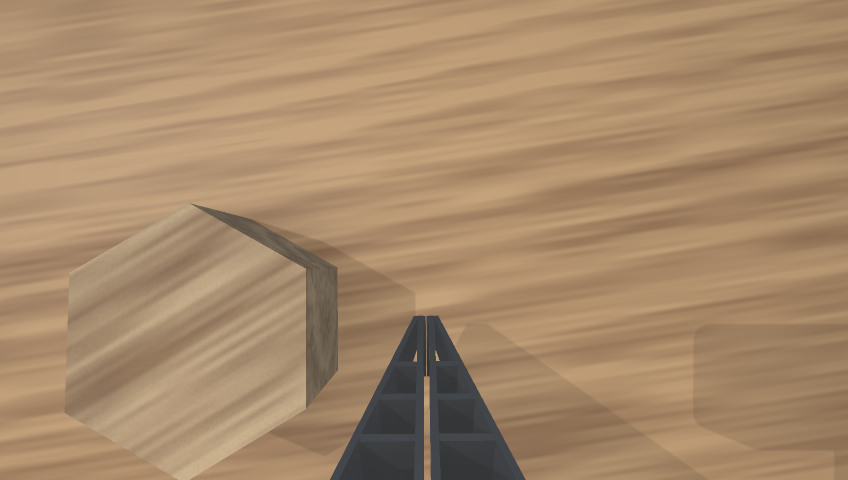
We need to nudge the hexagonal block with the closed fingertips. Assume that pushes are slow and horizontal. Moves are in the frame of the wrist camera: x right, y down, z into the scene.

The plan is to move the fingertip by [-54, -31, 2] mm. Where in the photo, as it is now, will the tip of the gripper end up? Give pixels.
[266, 236]

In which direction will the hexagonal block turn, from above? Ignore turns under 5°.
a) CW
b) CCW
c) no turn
b

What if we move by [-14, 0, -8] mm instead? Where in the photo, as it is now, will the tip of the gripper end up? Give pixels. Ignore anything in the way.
[382, 334]

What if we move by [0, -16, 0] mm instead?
[426, 280]

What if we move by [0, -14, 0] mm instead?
[426, 286]

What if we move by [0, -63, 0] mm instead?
[426, 140]
